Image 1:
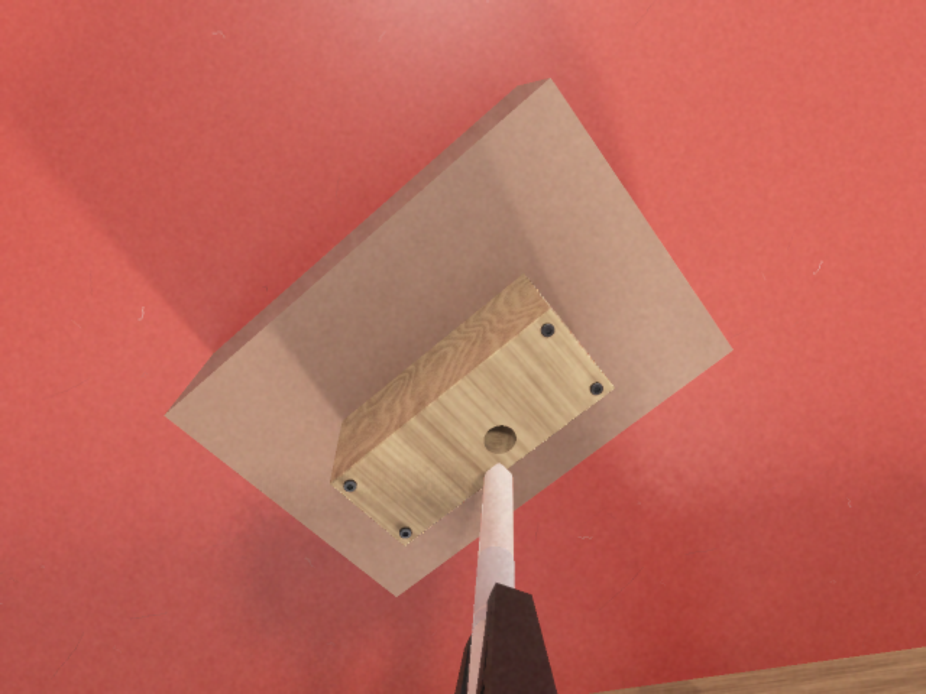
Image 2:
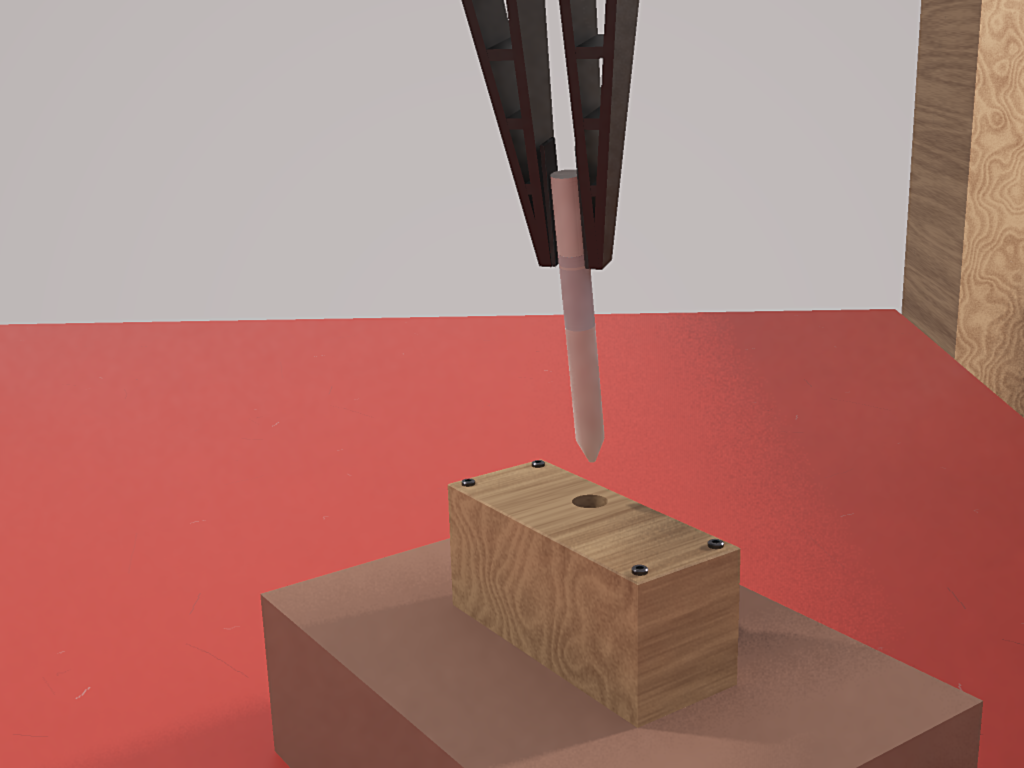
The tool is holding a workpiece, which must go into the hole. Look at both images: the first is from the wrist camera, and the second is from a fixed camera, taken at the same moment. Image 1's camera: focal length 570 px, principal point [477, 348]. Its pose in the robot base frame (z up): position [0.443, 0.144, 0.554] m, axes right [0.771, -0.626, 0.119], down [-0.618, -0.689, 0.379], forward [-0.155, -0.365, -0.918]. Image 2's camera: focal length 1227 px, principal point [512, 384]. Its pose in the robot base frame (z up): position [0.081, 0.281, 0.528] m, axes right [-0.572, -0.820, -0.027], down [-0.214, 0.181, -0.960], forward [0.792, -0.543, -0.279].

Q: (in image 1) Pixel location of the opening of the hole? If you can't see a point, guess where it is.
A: [500, 439]

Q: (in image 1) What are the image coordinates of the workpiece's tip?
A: [498, 466]

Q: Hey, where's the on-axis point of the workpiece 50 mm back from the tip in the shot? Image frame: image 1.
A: [495, 560]

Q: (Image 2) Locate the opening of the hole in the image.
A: [590, 501]

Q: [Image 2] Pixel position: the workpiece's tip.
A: [592, 460]

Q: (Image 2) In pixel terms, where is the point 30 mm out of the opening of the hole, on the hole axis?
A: [589, 419]

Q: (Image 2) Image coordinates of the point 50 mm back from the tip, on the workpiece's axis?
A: [580, 326]

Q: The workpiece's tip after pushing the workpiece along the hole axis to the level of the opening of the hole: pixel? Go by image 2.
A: [592, 504]

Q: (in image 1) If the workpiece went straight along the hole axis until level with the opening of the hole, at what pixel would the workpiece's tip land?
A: [492, 442]

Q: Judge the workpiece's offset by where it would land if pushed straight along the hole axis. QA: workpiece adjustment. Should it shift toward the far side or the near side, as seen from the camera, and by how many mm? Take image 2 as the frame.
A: Far side, 3 mm

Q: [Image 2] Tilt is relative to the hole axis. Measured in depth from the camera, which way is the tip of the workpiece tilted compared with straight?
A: Away from the camera

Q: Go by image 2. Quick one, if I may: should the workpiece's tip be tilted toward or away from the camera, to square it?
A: Toward

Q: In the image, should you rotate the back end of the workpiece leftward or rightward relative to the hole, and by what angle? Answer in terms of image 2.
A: Rightward, 4°

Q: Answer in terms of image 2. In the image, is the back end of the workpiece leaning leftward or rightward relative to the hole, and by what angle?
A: Leftward, 4°
